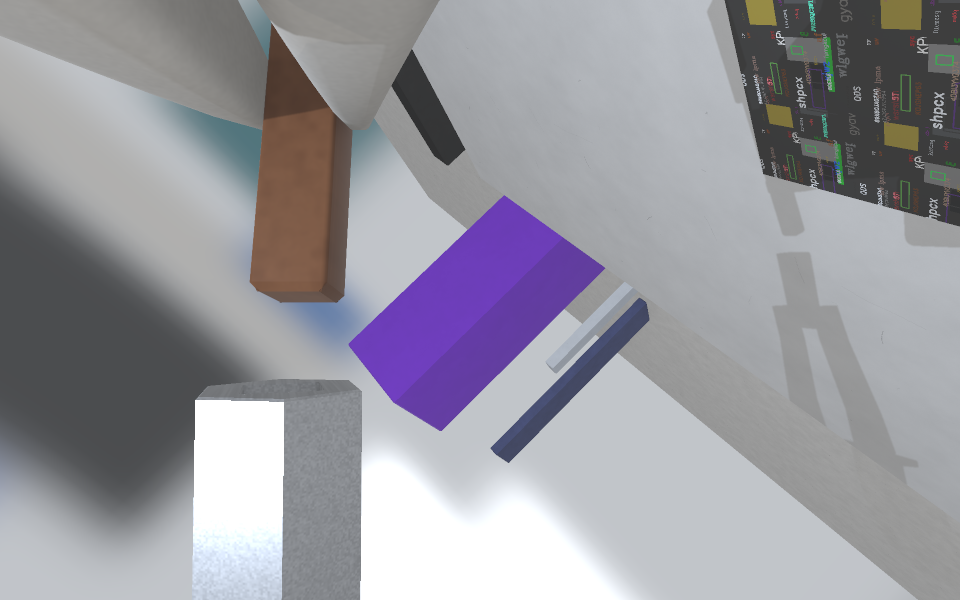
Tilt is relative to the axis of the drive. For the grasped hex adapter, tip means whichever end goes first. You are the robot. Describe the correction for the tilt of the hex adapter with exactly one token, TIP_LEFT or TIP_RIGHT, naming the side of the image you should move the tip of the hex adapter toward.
TIP_RIGHT

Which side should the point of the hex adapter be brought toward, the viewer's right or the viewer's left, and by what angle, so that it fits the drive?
The viewer's right, 3°

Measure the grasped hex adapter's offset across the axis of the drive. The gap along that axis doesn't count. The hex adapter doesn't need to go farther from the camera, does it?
No, it doesn't.

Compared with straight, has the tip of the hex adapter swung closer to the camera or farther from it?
closer

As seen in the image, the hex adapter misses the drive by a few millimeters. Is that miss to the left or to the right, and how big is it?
To the left, 1.3 mm
